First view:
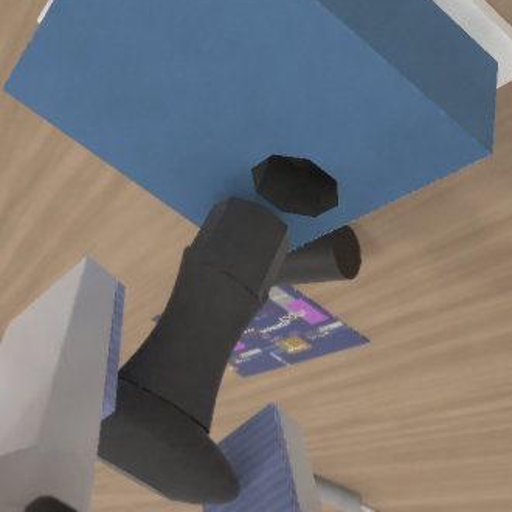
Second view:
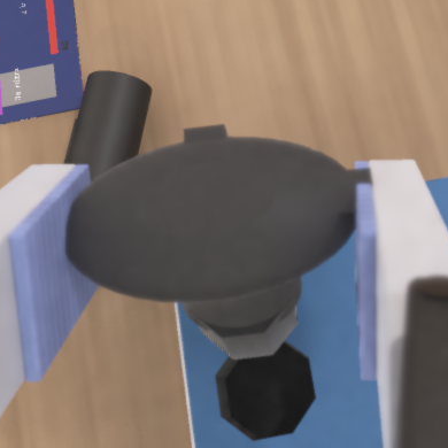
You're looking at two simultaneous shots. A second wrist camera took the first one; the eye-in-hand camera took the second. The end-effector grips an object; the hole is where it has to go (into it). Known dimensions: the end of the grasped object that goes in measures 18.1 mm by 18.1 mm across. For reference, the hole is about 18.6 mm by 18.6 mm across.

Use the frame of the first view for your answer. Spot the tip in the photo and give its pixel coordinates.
(253,222)
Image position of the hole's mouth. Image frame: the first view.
(294,187)
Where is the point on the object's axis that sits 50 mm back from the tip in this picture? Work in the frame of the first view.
(142,443)
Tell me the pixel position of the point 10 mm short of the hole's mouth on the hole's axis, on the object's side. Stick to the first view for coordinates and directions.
(282,223)
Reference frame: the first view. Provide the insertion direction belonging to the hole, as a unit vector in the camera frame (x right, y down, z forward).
[0.31, -0.69, 0.66]
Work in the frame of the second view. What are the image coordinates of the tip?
(250,312)
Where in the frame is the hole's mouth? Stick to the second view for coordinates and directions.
(265,386)
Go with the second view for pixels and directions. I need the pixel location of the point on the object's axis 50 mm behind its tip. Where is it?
(210,214)
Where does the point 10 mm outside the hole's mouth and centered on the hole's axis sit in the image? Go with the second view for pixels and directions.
(259,384)
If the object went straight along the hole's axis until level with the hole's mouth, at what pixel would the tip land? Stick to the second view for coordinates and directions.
(252,314)
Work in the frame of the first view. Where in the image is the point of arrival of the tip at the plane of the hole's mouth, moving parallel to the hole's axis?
(257,210)
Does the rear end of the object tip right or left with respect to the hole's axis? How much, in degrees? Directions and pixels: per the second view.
0°
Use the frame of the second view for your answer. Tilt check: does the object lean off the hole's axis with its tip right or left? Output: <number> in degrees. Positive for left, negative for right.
0
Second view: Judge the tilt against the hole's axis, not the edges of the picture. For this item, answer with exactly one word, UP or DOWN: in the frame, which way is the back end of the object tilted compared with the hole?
UP
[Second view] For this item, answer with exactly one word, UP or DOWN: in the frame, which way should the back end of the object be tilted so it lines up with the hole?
DOWN
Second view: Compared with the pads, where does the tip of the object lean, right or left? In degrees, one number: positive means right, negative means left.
1
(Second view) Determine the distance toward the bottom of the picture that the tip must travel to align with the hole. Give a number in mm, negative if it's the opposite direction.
13.8
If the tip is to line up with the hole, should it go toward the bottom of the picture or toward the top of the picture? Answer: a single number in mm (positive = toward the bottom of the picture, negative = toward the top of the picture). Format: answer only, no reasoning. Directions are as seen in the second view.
13.8
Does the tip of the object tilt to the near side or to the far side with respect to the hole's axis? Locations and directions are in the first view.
near side
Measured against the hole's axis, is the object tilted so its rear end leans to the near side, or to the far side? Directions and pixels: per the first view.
far side
